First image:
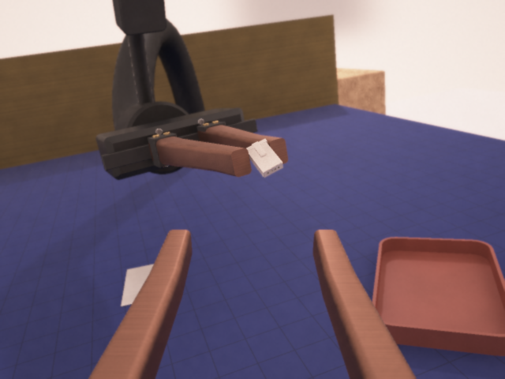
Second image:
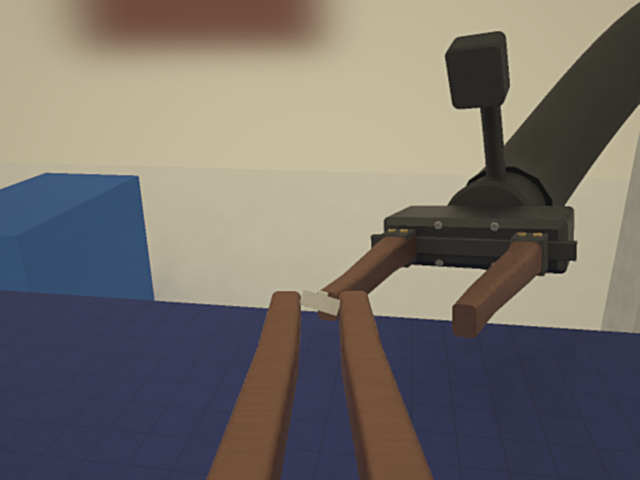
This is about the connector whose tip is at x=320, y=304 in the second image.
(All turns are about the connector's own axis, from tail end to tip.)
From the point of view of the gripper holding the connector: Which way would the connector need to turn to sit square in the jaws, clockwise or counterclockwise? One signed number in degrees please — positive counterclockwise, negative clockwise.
+17

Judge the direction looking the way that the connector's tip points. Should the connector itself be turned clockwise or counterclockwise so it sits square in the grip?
Counterclockwise

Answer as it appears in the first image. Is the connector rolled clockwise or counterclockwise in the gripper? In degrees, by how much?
17° counterclockwise

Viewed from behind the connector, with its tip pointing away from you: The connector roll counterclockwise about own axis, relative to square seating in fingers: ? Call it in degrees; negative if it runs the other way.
-17
